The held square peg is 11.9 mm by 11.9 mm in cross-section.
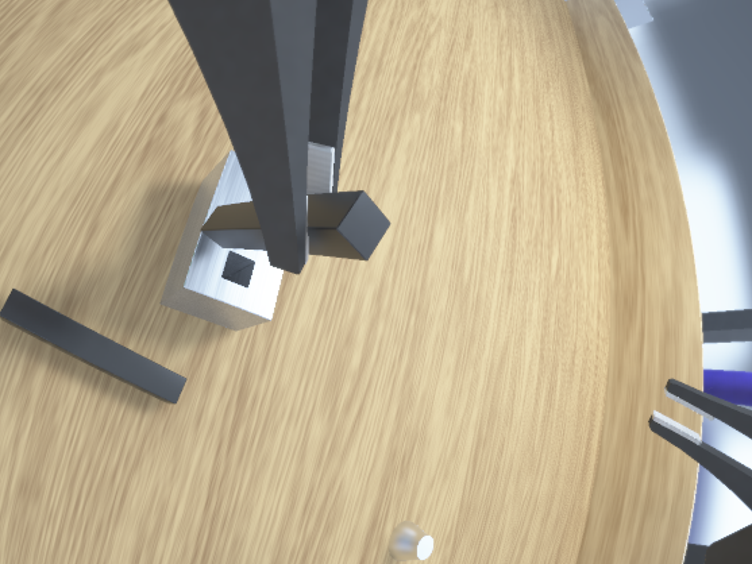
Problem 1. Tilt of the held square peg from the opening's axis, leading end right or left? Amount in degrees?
2° left
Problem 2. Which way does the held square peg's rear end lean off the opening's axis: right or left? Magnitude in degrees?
2° right
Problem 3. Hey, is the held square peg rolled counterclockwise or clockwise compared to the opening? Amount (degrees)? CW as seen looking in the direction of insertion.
12° clockwise
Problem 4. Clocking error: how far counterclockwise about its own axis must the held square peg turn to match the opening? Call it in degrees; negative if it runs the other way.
12
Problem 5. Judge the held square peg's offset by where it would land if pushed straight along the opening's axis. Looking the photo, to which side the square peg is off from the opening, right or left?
Left
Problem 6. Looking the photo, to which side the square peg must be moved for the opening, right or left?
Right
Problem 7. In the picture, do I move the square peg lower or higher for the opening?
Move it lower in the picture.
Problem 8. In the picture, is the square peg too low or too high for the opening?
It's too high in the picture.
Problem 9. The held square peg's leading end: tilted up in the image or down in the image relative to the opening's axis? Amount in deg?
18° up
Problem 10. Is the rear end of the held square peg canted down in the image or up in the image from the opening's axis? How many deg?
18° down
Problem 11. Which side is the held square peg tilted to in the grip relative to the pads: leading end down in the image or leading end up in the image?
up
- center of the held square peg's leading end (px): (220, 227)
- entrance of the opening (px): (238, 269)
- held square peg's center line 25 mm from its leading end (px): (250, 225)
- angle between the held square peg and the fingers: 50°
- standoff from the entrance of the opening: 0.72 cm
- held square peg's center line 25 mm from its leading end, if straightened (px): (250, 202)
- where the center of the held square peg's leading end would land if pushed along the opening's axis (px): (212, 233)
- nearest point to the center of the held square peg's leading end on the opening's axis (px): (246, 264)
